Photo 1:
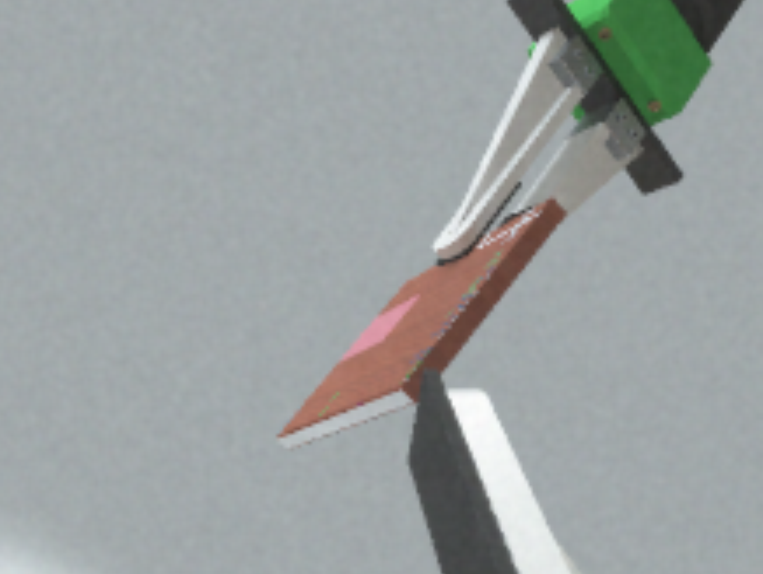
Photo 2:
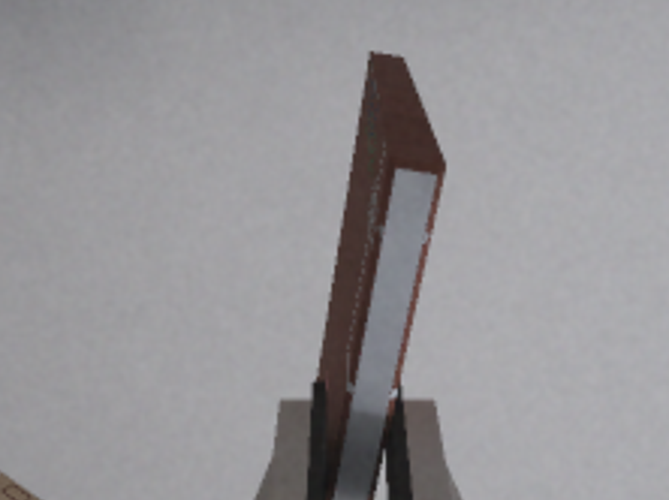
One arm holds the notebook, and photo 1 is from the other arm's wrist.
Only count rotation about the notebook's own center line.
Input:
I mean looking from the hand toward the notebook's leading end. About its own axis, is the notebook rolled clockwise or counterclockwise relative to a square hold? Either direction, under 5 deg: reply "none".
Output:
Clockwise
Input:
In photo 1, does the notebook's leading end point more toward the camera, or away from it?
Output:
Toward
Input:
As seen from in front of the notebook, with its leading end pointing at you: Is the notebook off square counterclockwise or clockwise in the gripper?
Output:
Counterclockwise
